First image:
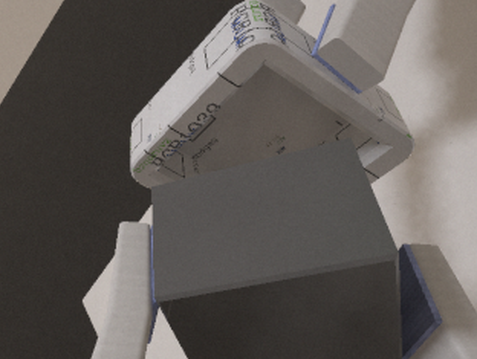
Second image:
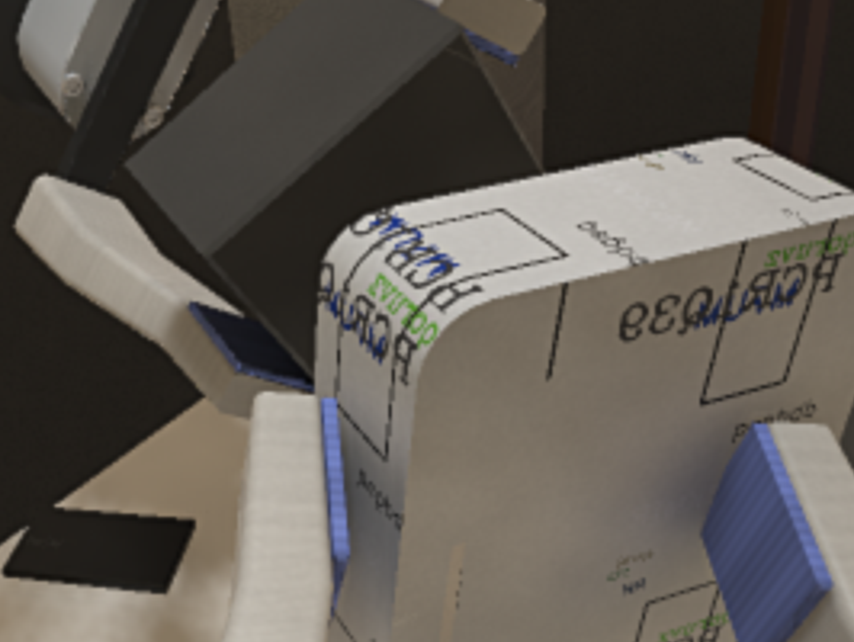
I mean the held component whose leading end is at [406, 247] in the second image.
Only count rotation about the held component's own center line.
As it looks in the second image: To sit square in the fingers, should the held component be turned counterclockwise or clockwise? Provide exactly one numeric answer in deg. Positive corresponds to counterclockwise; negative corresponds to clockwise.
25

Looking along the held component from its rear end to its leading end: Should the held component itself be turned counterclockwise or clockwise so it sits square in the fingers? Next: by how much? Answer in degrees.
Clockwise, 25 degrees

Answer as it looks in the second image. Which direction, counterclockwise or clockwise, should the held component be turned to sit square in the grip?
Counterclockwise
